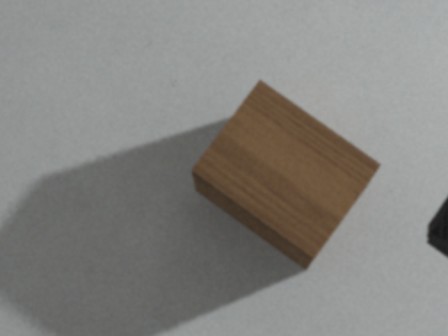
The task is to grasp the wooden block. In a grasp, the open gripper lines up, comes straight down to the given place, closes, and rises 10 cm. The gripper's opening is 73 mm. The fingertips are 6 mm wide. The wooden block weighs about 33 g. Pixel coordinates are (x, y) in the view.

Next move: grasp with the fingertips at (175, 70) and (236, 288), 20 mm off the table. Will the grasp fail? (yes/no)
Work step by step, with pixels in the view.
Way in: clear.
The fingers overlap it by 13 mm from their tips.
They meet a corner or a slope.
That's too steep for friction to hold.
Answer: yes
